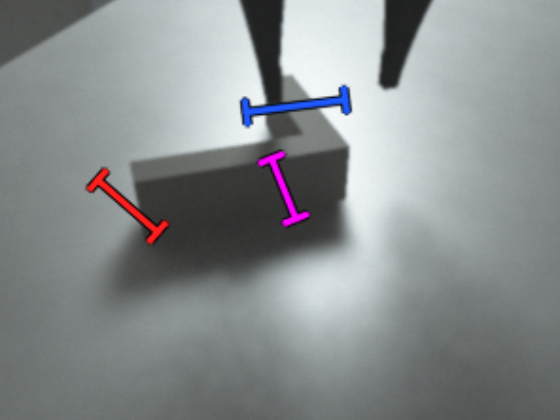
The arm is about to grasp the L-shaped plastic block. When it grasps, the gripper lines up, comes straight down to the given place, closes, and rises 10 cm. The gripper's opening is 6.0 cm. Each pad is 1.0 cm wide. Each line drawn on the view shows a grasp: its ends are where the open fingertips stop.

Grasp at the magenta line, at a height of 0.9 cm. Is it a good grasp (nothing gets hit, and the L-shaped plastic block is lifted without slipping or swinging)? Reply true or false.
true
